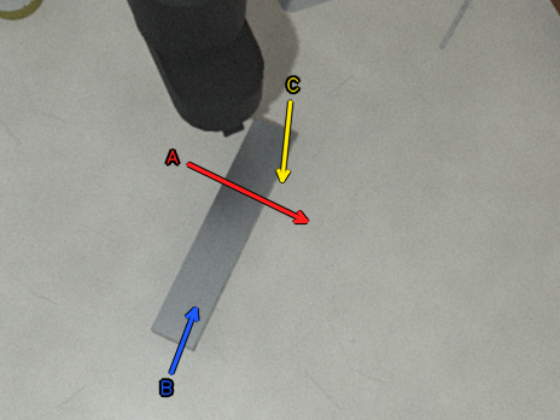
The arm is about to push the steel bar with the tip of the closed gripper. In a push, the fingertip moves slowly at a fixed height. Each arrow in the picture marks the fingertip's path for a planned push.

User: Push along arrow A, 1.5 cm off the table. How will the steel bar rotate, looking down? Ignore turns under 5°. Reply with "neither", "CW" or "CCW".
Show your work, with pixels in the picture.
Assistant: The push goes from (188, 164) to (305, 221).
In the picture, it goes mostly right.
The center of mass is at (224, 233).
The push's line passes above the center of mass.
Pushing right, above the center of mass, turns it clockwise.
Answer: CW
